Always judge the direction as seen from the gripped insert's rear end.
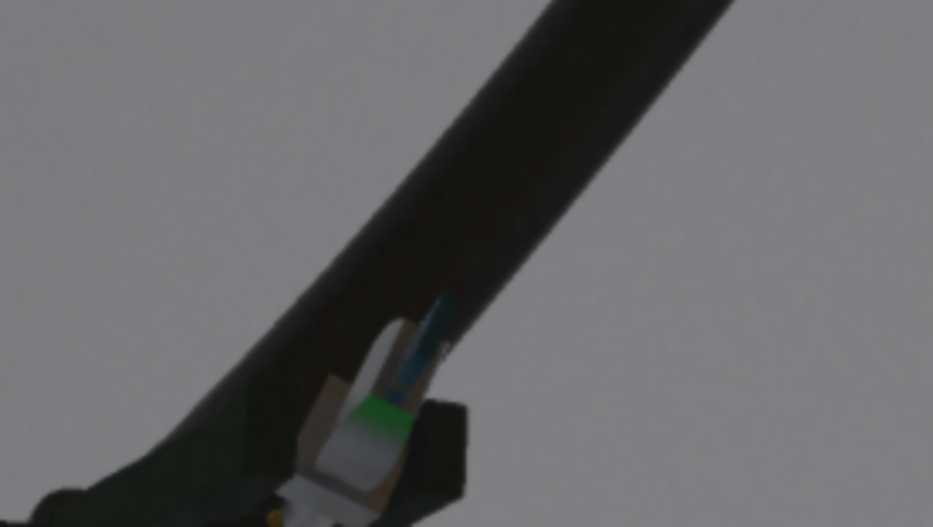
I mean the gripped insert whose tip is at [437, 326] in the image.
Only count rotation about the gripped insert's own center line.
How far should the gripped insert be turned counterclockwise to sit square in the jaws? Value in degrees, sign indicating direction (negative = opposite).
-22.2
